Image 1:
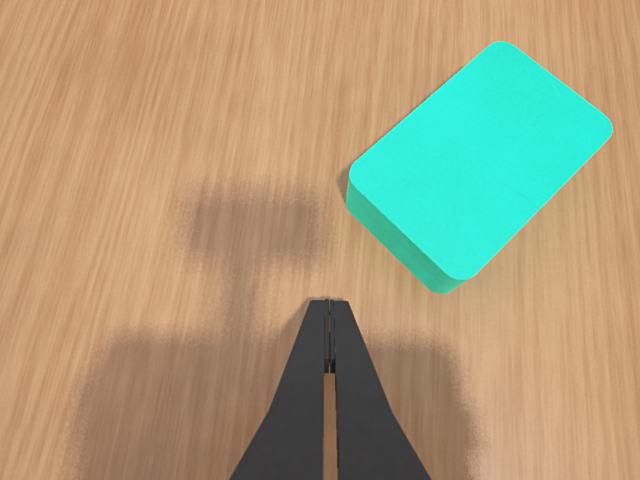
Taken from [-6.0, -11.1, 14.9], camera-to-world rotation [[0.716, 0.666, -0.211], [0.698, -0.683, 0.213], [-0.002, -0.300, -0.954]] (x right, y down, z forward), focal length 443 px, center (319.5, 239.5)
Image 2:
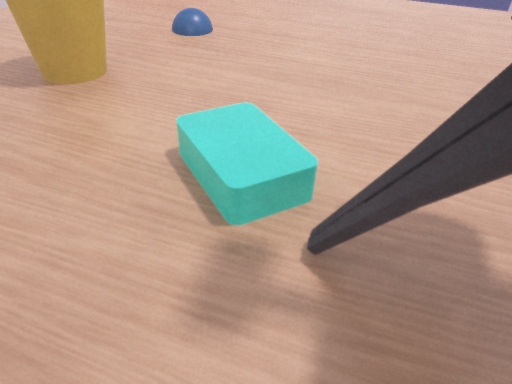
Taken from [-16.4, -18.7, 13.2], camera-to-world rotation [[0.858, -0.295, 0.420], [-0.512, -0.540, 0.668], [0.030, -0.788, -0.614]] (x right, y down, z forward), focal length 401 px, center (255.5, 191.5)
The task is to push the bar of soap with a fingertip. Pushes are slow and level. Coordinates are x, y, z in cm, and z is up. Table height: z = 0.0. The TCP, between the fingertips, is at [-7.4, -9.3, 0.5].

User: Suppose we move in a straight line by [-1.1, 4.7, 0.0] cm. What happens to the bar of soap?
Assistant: It slides, and turns clockwise by about 10° (seen from above).

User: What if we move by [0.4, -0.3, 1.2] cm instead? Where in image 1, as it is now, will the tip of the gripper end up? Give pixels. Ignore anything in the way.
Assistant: [334, 315]

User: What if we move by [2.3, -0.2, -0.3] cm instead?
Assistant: [376, 361]

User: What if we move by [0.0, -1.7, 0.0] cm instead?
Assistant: [291, 344]
